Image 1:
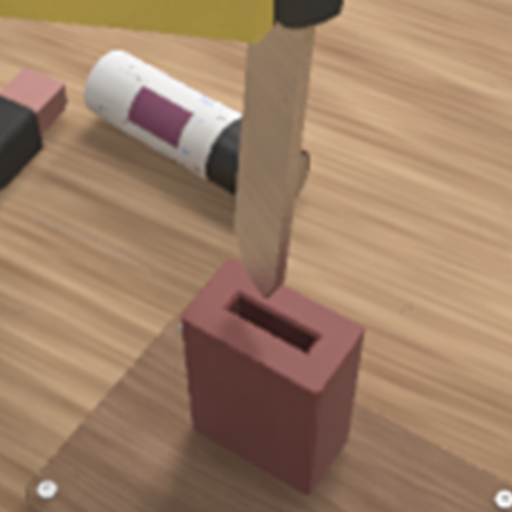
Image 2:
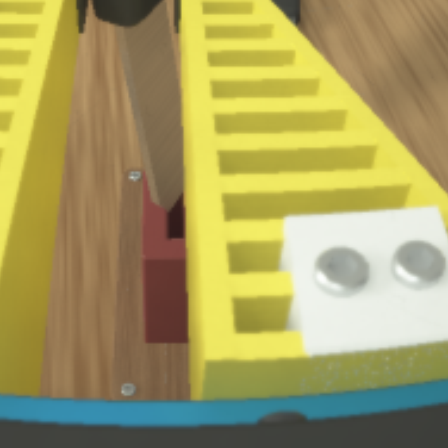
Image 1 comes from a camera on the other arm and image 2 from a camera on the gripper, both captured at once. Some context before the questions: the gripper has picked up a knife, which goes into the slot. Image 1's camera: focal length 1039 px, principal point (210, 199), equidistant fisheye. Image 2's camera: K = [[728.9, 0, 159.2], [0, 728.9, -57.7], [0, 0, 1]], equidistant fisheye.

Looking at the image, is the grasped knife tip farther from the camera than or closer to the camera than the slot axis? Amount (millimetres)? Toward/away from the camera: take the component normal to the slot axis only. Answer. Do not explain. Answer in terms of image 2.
4 mm closer

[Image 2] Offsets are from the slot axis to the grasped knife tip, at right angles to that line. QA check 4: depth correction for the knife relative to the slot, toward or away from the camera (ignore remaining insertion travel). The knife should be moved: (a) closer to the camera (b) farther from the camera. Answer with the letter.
b

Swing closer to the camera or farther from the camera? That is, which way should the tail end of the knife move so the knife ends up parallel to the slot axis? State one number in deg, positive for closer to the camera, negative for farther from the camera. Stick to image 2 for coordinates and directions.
0

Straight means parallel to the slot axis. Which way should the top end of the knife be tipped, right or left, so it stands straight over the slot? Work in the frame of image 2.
It should be tipped right.

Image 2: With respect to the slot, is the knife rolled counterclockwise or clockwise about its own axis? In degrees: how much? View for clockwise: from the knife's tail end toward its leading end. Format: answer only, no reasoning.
30° clockwise

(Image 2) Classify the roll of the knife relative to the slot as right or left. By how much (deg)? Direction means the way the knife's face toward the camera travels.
30° left
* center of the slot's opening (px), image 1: (272, 322)
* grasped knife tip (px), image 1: (256, 283)
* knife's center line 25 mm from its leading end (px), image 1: (265, 187)
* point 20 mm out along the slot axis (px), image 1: (273, 261)
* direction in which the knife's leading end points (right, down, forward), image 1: [-0.04, 0.74, 0.68]
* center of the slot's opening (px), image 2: (176, 210)
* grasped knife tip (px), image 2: (175, 199)
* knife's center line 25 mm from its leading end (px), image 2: (163, 134)
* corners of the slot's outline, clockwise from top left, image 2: (167, 185), (183, 185), (185, 237), (168, 237)
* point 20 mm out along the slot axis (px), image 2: (177, 162)
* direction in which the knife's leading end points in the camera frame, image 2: [0.13, 0.86, 0.48]
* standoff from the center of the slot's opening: 10 mm
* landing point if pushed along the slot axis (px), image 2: (174, 222)
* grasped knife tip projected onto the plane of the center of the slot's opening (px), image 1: (256, 311)
